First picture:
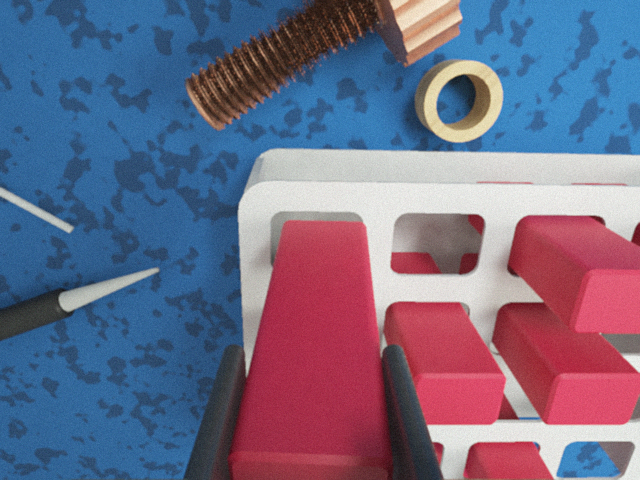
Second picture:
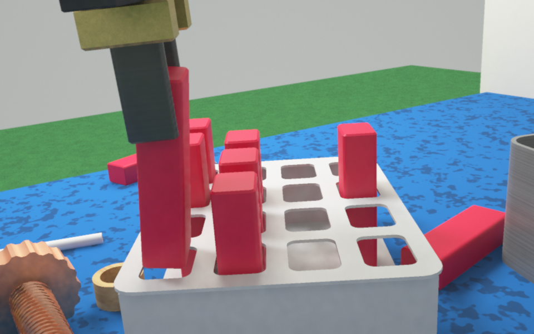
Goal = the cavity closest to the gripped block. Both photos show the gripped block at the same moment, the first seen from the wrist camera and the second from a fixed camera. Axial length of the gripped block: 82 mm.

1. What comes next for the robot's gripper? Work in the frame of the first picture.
Tilt the gripped block's rear end 4.9° right and 5.3° towards the camera, pivoting on its tip. Move the gripped block 0.002 m left. Then guide it straight in.
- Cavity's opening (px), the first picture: (316, 244)
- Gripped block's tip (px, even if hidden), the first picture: (324, 246)
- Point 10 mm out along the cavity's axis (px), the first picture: (317, 257)
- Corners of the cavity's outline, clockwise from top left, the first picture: (269, 210), (364, 211), (360, 276), (270, 275)
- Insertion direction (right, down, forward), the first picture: [-0.03, -0.39, 0.92]
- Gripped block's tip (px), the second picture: (167, 253)
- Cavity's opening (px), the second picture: (169, 262)
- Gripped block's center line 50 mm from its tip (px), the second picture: (164, 148)
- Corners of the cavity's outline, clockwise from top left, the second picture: (150, 248), (198, 245), (189, 277), (136, 280)
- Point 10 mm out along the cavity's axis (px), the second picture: (166, 241)
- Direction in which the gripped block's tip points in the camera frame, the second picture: [-0.04, 0.93, 0.37]
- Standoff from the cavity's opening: 0.003 m
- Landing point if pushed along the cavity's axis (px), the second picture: (168, 259)
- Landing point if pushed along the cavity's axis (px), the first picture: (323, 242)

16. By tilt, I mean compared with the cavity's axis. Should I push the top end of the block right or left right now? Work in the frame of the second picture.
Left
